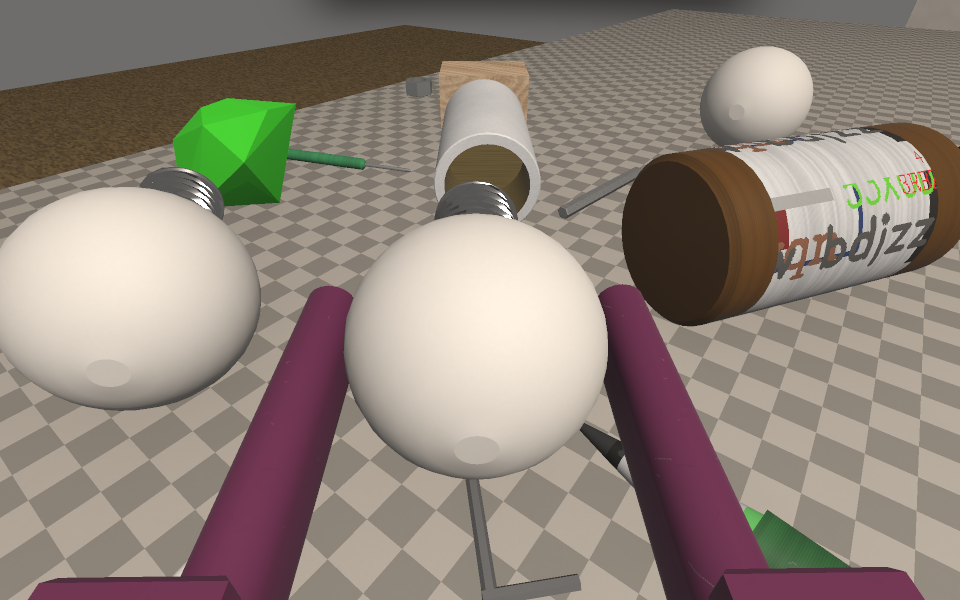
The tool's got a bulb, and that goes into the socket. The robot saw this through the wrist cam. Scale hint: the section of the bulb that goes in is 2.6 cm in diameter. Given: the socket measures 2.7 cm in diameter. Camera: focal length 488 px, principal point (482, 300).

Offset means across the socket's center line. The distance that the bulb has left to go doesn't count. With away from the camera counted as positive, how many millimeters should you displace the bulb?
-7.0 mm
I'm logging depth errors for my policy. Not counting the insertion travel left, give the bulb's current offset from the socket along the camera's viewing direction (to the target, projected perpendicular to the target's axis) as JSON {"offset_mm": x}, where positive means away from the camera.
{"offset_mm": 7.0}
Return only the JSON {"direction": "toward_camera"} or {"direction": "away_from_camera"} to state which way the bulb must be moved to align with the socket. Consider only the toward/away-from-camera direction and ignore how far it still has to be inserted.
{"direction": "toward_camera"}
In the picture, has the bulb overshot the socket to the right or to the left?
It has overshot to the left.
